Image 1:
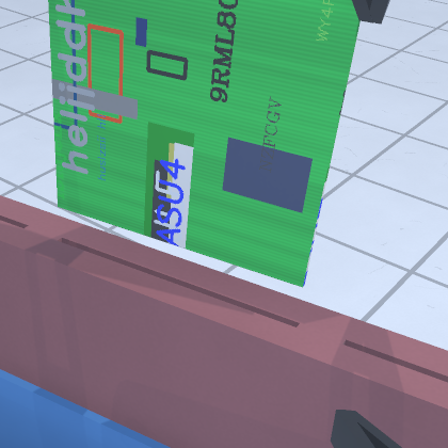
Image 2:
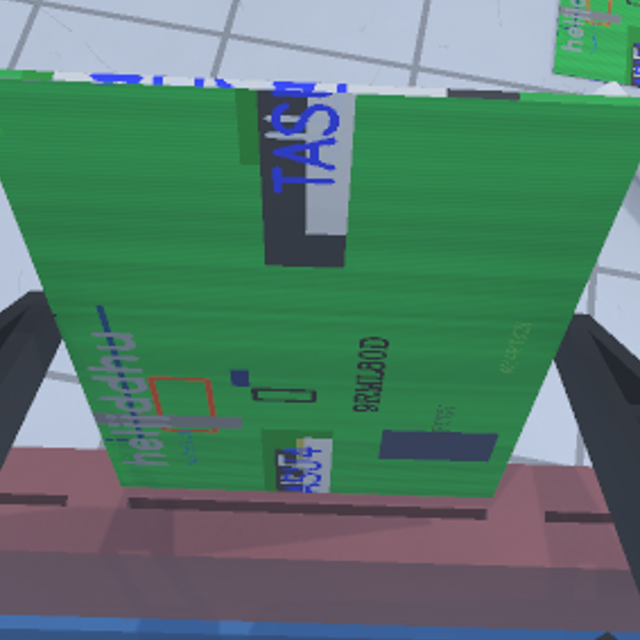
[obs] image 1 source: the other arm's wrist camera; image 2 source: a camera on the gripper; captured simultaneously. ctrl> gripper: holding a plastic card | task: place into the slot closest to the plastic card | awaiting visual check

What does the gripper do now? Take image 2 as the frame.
It's lined up and straight, so guide it straight in.
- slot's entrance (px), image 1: (170, 279)
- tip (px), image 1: (172, 243)
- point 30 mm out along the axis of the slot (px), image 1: (182, 130)
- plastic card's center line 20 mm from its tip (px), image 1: (179, 142)
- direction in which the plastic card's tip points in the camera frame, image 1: [-0.04, 0.76, 0.64]
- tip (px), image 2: (308, 490)
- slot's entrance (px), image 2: (308, 508)
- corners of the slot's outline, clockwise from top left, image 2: (132, 497), (482, 509), (483, 519), (130, 508)
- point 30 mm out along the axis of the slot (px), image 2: (312, 427)
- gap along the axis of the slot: 7.9 mm
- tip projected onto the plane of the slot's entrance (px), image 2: (307, 508)
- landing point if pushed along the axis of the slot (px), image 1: (169, 278)
